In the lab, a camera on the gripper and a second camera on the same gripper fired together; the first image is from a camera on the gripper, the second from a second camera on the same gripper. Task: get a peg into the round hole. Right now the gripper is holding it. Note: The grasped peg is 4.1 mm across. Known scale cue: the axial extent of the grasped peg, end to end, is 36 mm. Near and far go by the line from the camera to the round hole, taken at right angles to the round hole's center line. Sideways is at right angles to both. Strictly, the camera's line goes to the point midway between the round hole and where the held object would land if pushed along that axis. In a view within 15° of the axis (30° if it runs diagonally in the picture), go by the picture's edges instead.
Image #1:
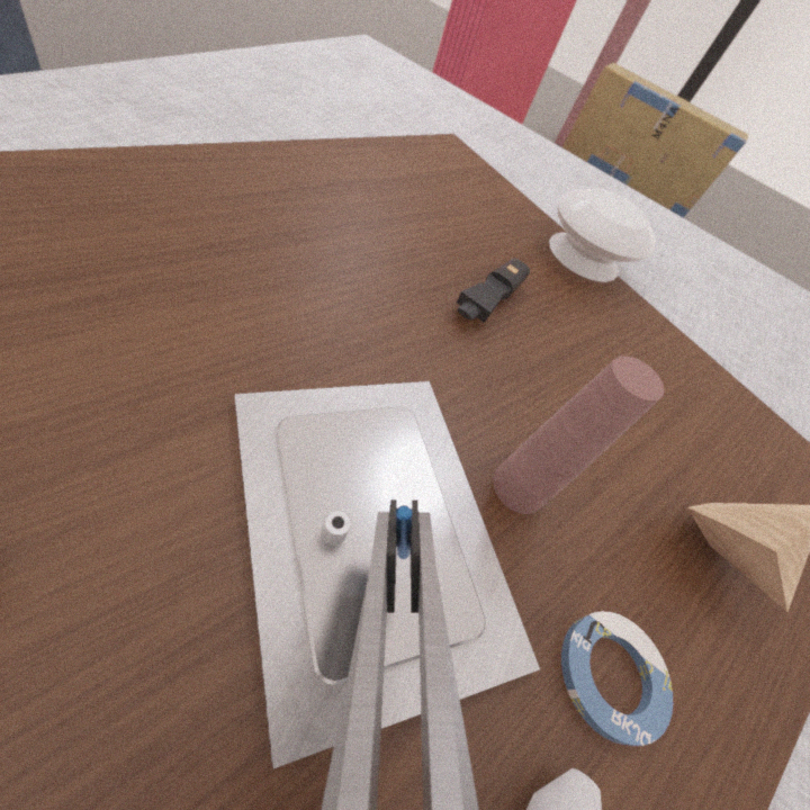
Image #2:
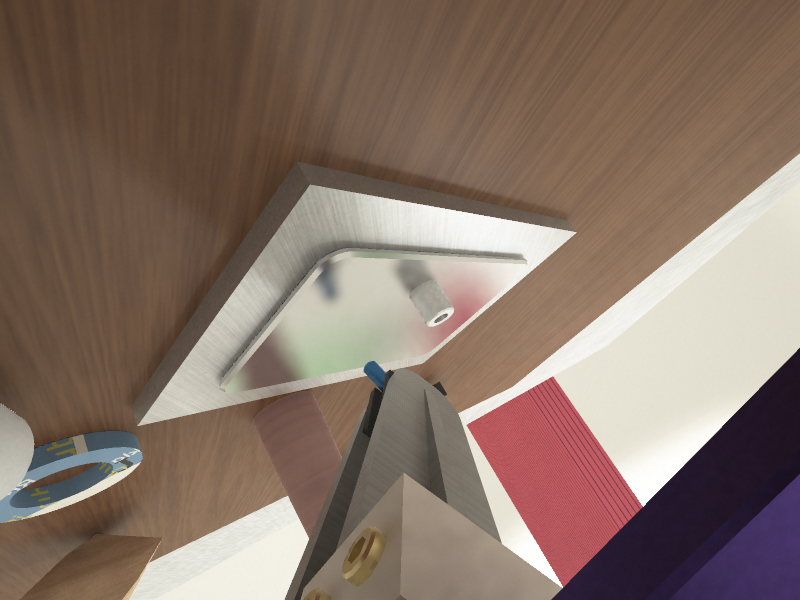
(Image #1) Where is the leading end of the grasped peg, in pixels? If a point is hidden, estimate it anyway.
[403, 553]
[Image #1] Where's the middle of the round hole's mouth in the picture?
[338, 522]
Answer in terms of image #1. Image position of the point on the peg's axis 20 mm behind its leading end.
[403, 532]
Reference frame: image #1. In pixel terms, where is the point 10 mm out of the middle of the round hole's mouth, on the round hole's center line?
[343, 510]
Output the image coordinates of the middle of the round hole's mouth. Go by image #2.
[441, 318]
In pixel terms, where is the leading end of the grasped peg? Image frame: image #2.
[368, 365]
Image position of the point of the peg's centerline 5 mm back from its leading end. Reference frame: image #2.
[380, 378]
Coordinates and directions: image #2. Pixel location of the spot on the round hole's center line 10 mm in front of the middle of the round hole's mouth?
[460, 349]
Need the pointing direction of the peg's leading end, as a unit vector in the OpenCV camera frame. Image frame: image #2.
[-0.65, -0.62, 0.44]
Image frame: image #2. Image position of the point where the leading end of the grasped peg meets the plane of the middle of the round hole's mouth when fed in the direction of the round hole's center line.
[366, 361]
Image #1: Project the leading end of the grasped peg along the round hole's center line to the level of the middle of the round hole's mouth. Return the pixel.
[402, 554]
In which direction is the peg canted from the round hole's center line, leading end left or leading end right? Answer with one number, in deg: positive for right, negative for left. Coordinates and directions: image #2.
-14
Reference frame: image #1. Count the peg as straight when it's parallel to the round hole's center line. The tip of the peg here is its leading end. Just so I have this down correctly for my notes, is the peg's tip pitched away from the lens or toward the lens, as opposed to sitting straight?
Away
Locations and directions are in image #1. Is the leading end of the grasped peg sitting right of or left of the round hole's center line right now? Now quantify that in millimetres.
23 mm right
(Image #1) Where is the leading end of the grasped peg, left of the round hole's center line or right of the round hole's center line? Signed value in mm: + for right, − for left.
23
